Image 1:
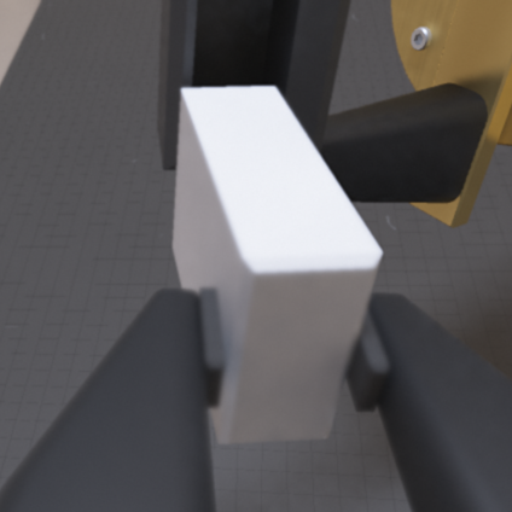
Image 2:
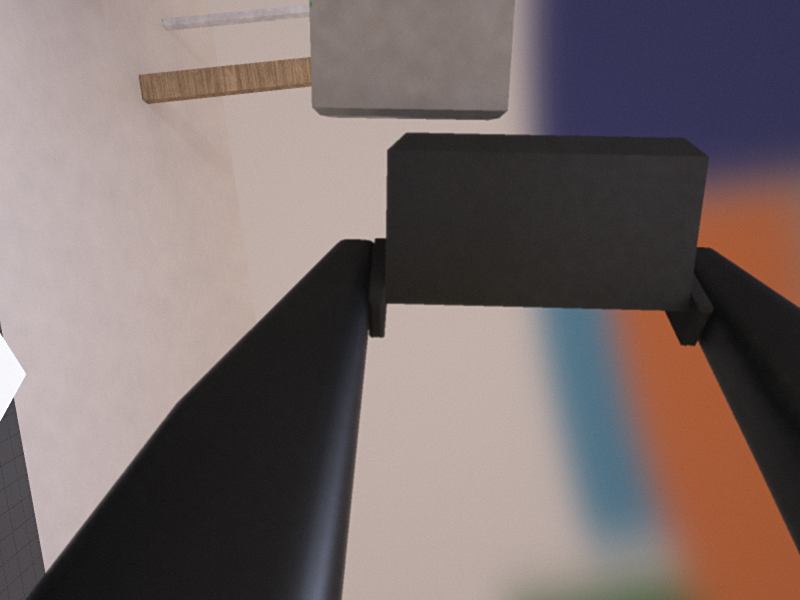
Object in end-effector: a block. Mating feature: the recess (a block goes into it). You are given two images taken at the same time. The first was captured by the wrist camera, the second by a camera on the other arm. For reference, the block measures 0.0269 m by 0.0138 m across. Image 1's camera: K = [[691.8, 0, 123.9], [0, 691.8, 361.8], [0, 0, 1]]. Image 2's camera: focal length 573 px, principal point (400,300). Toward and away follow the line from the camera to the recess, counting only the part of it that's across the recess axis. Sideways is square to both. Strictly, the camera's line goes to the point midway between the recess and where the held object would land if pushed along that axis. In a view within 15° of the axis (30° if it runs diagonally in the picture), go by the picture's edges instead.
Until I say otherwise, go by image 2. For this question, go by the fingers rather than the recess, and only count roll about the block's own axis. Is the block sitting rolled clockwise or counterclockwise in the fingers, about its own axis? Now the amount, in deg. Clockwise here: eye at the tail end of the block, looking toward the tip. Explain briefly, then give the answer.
Across its tip, its midline runs from (326,116) to (493,119)
Square in the fingers, that would run from (326,116) to (493,119)
So it's rolled about 0°
Final answer: 0°
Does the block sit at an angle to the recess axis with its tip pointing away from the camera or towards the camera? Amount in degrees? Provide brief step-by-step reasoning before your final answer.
Tip at (409,117)
10 mm back along its center line: (411,45)
If it were straight, that would be at (411,45)
The difference has a component of 0.9 px towards the camera
At about 1.61 px/mm, that's 0.9 / 1.61 = 0.6 mm
Its tail end leans asin(0.6 / 10) = 3° that way, so its tip points away from the camera
Final answer: 3° away
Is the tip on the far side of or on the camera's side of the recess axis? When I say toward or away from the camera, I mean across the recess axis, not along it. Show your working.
Image 2: tip at (409,117), recess at (534,140)
Image 1: tip at (218,170), recess at (243,44)
Let g be the gap along the axis, d the offset away from image 2's camera, and s the offset to the right in image 2
s ≈ -18.4 mm
In image 2 it looks 3.0 mm out along the axis: 1.0 g - 0.05 d - 0.01 s = 3.0
In image 1 it looks -11.5 mm across the axis (right is positive): -0.8 d + 0.6 s = -11.5
Solving: g = 2.8 mm, d = 0.6 mm
Final answer: far side
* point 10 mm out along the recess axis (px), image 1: (254,67)
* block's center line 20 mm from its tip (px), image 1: (243,235)
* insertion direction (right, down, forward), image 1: [-0.02, -0.66, 0.75]
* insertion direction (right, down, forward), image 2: [-0.02, 0.97, 0.22]
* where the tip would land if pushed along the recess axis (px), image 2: (409,138)
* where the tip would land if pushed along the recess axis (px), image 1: (216,162)
